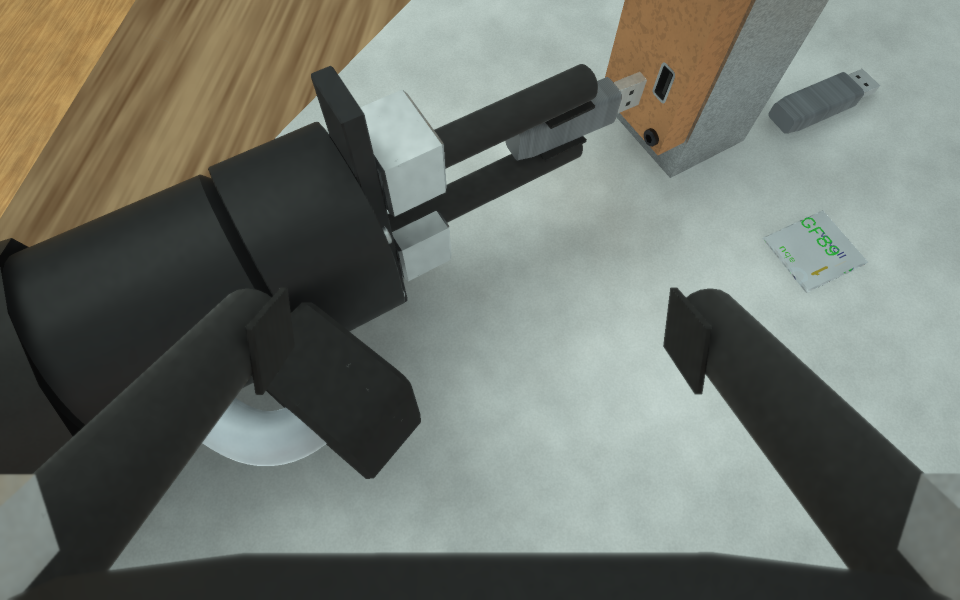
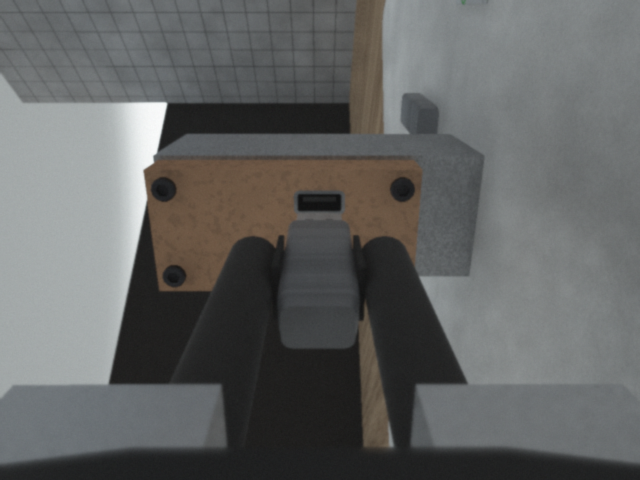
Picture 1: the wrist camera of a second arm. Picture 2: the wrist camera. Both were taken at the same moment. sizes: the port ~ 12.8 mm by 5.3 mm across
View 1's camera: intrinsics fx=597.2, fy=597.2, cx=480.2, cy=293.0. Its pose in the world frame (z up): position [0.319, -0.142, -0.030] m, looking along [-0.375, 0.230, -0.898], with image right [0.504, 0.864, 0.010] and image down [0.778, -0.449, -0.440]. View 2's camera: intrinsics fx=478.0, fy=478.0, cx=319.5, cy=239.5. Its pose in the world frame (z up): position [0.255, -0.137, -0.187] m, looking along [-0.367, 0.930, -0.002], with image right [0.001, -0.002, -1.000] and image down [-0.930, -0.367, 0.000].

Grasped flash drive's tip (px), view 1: (639, 88)
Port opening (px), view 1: (663, 83)
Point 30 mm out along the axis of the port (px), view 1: (594, 115)
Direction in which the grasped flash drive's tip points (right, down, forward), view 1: [0.88, -0.42, 0.22]
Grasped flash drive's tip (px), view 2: (319, 220)
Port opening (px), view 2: (319, 202)
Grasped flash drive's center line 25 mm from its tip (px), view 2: (318, 261)
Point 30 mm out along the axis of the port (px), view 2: (319, 241)
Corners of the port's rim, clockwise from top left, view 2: (297, 194), (341, 194), (341, 211), (297, 211)
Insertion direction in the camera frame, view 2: [0.00, -0.37, 0.93]
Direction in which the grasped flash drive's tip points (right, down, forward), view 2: [0.00, -0.40, 0.91]
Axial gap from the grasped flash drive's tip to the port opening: 8.9 mm
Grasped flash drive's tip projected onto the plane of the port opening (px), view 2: (319, 210)
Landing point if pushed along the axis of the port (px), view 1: (659, 79)
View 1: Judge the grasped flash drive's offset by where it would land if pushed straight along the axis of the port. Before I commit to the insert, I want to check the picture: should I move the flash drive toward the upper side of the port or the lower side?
Move it toward the lower side in the picture.
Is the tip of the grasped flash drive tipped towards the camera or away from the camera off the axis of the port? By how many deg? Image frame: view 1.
Towards, 1.1 deg
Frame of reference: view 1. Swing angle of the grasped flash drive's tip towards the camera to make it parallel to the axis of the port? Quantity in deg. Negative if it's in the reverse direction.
-1.1
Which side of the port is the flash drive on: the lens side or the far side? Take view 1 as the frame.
the far side
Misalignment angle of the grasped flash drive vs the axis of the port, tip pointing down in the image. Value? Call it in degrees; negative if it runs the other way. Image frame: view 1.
2.0
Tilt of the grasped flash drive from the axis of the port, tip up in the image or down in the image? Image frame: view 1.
Down
